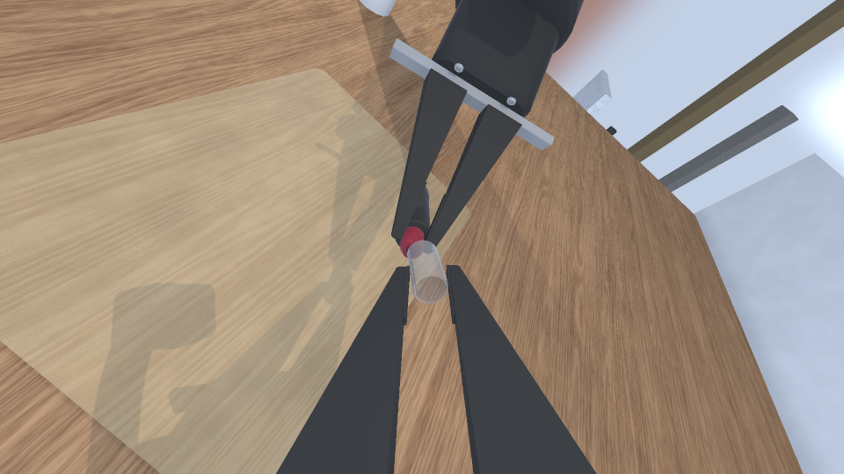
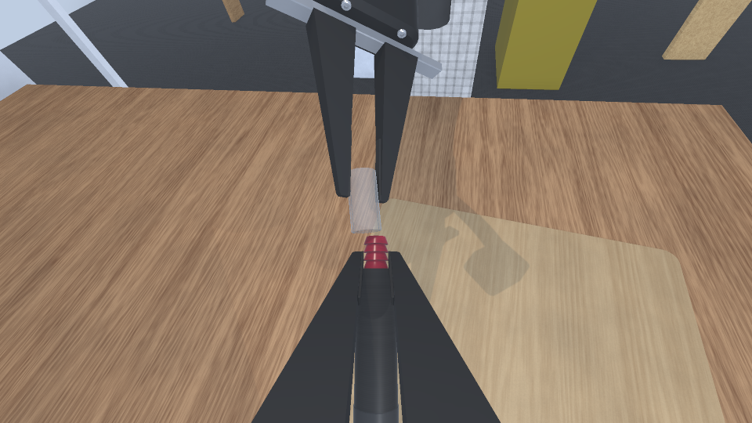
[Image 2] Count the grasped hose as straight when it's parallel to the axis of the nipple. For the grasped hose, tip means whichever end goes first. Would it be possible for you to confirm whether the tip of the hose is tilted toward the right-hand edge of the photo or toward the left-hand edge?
It is tilted toward the right-hand edge.
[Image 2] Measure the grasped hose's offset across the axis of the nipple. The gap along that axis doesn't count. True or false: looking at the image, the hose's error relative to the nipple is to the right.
False
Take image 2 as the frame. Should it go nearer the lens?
No
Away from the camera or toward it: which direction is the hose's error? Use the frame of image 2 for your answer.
Toward the camera.
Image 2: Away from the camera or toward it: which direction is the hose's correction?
Away from the camera.
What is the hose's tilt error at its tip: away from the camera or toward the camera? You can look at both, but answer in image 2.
The tip is off by 4° away from the camera.
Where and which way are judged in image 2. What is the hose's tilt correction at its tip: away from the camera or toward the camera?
The tip needs 4° toward the camera.
